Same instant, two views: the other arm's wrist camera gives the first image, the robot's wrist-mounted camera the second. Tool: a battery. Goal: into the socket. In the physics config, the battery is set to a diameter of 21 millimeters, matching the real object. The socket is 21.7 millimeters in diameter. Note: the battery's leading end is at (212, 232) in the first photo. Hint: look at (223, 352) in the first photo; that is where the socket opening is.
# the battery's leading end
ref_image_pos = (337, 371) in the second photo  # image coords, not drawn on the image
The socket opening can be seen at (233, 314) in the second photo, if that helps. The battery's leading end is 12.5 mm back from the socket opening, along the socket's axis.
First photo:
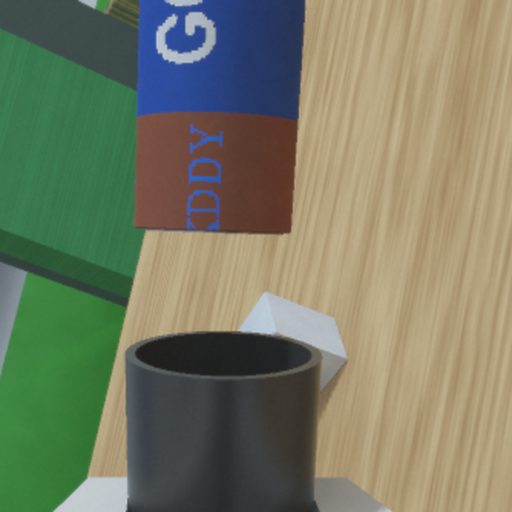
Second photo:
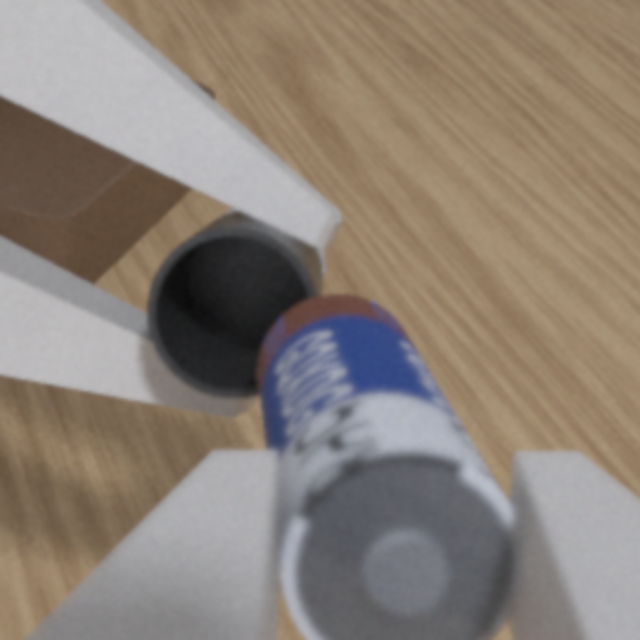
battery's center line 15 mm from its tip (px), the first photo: (217, 113)
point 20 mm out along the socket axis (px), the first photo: (226, 183)
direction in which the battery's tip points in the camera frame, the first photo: [-0.03, 0.97, 0.25]
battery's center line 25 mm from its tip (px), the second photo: (354, 424)
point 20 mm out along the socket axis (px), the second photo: (221, 333)
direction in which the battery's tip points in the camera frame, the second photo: [-0.09, -0.28, 0.96]
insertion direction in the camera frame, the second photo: [-0.01, -0.20, 0.98]
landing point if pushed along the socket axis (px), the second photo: (337, 357)
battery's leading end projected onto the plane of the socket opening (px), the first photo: (210, 324)

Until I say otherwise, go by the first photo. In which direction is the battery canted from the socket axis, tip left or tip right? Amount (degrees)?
2 deg left

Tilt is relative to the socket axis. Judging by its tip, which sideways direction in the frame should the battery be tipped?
Right

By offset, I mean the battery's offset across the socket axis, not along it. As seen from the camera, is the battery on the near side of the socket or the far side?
far

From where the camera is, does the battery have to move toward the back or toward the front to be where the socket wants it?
front

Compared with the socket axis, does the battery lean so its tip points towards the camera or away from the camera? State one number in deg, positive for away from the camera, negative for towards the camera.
-7

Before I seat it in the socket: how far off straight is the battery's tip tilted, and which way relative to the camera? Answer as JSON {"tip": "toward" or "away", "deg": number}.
{"tip": "toward", "deg": 7}

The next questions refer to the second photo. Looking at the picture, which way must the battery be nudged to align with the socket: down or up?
Up

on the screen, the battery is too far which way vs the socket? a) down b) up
a

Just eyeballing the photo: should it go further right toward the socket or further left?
It should go further left.

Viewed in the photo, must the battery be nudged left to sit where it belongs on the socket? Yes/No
Yes
